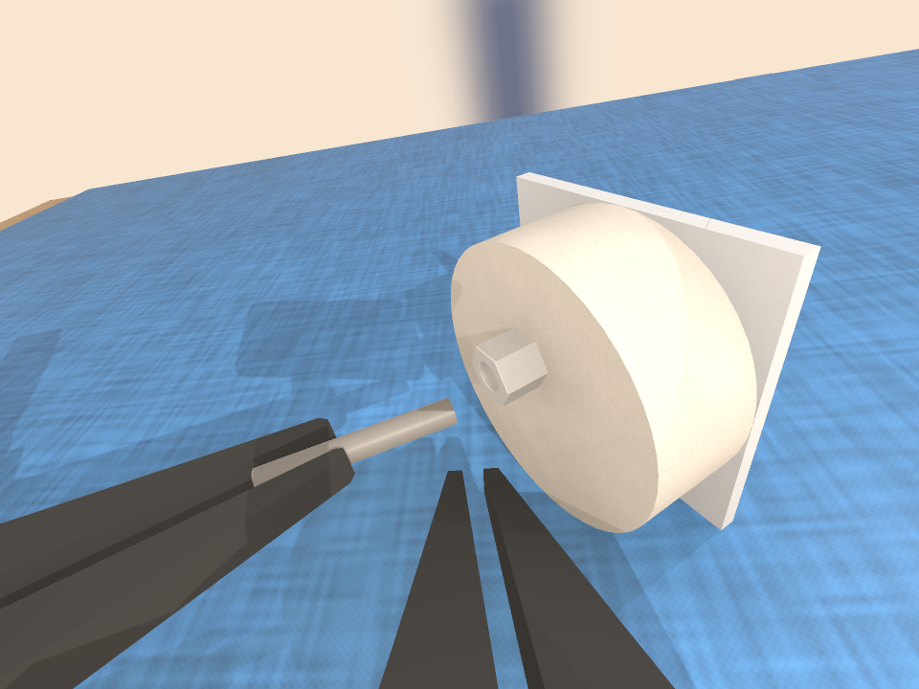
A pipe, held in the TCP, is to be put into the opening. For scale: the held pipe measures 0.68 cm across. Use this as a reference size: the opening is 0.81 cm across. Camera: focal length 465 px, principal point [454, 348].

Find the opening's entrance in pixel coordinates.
[488, 377]

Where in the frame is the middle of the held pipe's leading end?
[452, 410]

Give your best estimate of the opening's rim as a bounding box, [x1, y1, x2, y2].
[479, 362, 497, 391]

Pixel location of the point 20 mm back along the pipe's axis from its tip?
[373, 439]

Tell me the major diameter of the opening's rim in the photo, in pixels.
33 px

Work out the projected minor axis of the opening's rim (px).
12 px

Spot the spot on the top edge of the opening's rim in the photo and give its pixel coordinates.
[480, 362]

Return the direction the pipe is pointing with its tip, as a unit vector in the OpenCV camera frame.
[0.93, -0.32, 0.19]

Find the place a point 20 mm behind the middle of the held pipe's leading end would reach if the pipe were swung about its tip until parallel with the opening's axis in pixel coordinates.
[378, 450]

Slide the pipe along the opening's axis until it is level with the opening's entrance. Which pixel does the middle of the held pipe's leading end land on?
[491, 390]

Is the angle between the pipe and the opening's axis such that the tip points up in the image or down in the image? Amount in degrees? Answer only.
Down, 7°

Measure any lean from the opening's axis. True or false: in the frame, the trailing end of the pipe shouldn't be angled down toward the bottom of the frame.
False

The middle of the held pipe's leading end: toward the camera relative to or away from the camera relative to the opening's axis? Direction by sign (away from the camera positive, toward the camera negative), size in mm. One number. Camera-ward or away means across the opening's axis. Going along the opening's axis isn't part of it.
2.3

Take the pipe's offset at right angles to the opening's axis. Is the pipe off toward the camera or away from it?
away

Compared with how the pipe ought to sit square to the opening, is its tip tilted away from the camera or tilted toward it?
Toward it

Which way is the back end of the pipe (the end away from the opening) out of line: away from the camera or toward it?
Away from the camera
